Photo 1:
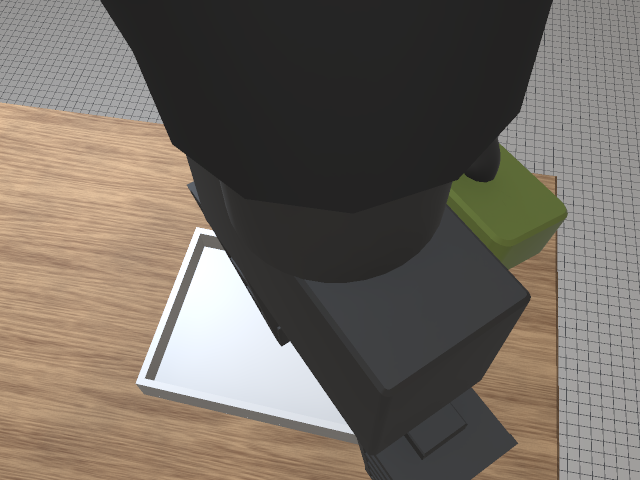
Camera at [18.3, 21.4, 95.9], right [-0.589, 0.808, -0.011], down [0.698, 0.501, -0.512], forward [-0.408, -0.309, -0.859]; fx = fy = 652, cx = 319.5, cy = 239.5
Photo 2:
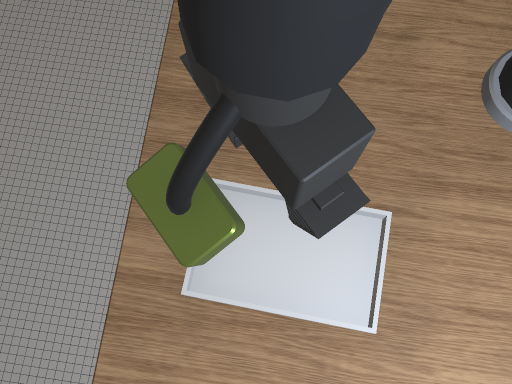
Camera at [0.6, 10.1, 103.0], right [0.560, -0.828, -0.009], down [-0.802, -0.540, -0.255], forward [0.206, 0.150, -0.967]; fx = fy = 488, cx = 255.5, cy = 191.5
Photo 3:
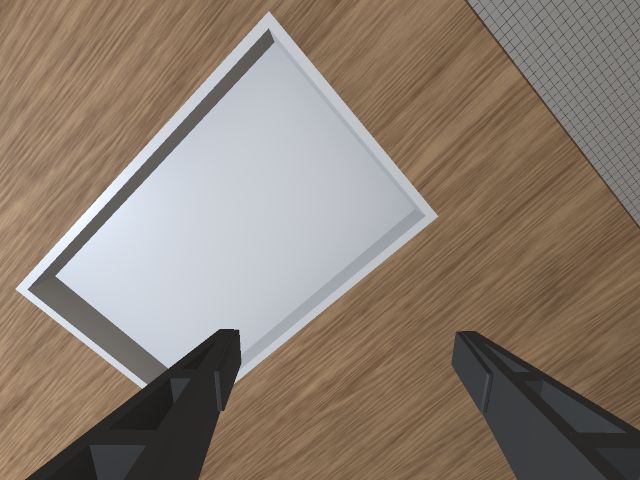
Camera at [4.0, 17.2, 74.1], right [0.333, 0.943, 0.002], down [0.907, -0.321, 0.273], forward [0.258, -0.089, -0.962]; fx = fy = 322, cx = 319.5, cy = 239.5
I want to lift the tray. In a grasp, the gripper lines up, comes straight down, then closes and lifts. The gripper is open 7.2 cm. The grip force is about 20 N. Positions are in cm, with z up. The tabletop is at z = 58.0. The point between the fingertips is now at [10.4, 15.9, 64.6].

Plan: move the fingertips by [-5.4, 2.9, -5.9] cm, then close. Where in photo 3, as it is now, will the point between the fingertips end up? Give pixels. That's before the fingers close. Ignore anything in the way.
[359, 158]

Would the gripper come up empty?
No.

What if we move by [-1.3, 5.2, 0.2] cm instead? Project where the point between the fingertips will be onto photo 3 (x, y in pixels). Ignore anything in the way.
[493, 268]

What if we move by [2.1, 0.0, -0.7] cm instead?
[362, 381]

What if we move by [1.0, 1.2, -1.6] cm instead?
[381, 335]

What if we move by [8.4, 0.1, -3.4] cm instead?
[395, 442]
